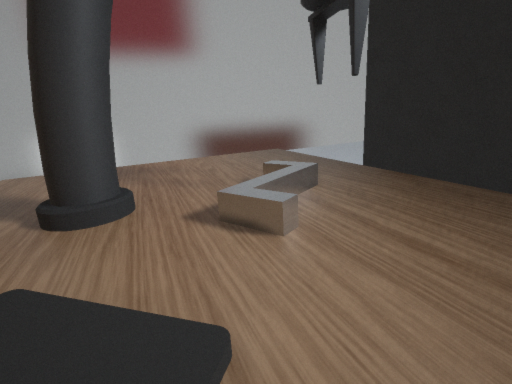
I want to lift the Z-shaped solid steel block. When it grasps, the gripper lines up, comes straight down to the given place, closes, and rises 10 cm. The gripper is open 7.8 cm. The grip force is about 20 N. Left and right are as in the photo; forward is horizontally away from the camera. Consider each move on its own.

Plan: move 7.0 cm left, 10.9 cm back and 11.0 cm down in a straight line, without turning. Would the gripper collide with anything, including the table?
Yes

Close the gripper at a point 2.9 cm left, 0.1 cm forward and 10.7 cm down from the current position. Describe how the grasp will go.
It slips out as the fingers close.

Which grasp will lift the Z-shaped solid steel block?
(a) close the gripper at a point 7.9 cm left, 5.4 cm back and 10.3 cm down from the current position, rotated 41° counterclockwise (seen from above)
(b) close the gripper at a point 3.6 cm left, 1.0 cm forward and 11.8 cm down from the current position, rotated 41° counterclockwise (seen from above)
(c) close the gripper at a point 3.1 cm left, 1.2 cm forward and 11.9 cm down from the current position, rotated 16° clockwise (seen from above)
(a)
